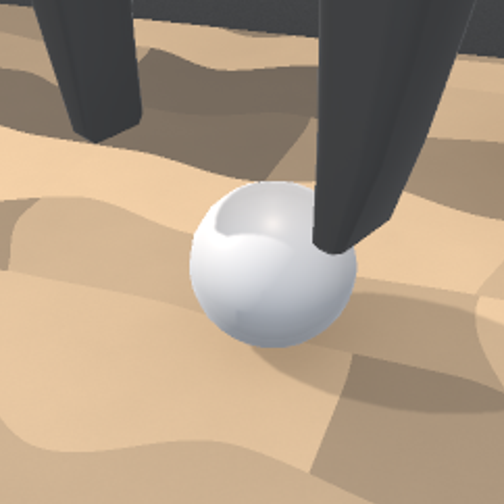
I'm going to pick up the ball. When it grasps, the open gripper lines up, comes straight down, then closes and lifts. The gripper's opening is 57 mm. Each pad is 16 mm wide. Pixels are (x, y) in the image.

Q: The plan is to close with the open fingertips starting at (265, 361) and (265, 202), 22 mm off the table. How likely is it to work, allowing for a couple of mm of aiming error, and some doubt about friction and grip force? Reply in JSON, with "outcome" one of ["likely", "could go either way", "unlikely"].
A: {"outcome": "likely"}
